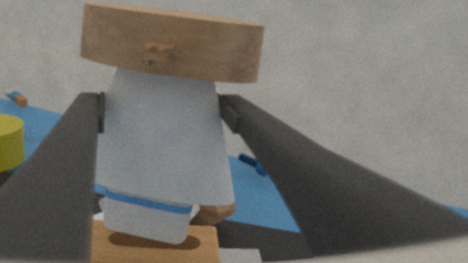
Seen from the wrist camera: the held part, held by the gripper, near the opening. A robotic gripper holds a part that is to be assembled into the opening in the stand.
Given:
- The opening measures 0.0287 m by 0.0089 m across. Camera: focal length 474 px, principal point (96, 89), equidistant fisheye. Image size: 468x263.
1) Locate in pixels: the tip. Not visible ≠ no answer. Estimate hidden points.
(143, 231)

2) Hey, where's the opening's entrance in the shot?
(154, 240)

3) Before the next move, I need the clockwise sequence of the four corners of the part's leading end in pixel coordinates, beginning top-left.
(108, 218), (184, 235), (181, 245), (102, 227)

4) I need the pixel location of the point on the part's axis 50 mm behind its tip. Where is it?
(165, 72)

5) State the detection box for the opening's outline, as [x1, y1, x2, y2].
[108, 231, 200, 250]

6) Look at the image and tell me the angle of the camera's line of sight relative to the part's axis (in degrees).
60 degrees

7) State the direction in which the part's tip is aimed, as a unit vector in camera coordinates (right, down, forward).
[-0.09, 0.97, 0.24]

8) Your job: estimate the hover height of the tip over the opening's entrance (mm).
2.1 mm

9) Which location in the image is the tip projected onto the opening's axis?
(154, 234)

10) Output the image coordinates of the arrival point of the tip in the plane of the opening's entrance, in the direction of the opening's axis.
(143, 237)

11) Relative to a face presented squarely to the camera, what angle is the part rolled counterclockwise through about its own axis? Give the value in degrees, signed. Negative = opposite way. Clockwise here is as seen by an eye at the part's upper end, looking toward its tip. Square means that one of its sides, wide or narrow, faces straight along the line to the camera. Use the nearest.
-9

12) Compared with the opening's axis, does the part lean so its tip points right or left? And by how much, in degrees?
Left, 5 degrees

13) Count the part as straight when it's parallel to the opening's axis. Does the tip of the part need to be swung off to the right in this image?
Yes.

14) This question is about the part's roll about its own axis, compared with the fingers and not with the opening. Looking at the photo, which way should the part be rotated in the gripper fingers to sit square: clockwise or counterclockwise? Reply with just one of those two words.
counterclockwise

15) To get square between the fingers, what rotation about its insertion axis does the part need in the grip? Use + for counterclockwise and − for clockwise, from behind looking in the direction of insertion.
17°

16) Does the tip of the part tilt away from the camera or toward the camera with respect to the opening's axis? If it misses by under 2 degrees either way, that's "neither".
neither

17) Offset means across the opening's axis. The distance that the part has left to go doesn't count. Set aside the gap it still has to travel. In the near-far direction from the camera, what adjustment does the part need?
Move it nearer the camera.

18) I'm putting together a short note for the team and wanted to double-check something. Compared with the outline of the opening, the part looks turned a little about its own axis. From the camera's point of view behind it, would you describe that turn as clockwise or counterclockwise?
Clockwise

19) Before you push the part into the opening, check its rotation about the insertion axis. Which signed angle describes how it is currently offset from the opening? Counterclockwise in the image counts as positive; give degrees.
-10°

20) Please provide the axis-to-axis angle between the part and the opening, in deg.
5 degrees

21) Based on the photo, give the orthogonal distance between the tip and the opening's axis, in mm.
3.7 mm
